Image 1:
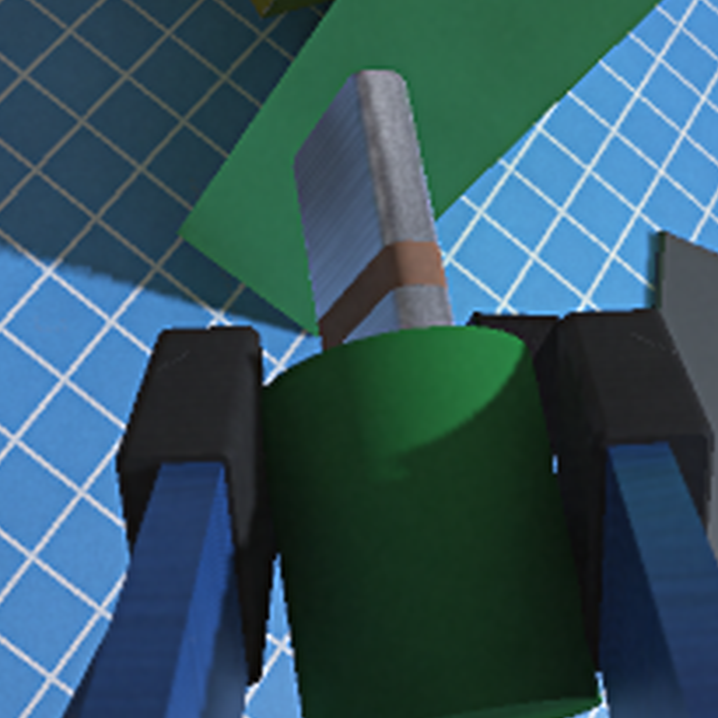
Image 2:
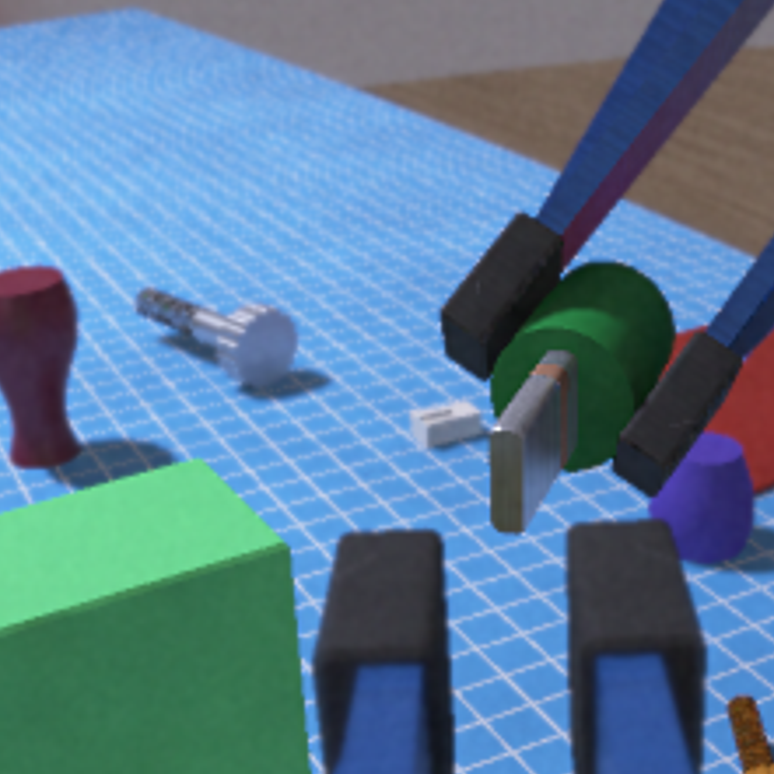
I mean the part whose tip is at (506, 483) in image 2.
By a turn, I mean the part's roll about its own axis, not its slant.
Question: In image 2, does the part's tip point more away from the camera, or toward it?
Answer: toward
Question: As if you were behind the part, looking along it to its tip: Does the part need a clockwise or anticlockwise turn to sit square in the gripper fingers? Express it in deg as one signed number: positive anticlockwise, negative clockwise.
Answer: +26
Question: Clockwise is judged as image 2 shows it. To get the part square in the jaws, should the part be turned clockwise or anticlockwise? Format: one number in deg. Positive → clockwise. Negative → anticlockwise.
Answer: +26
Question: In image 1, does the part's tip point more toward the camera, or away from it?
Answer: away
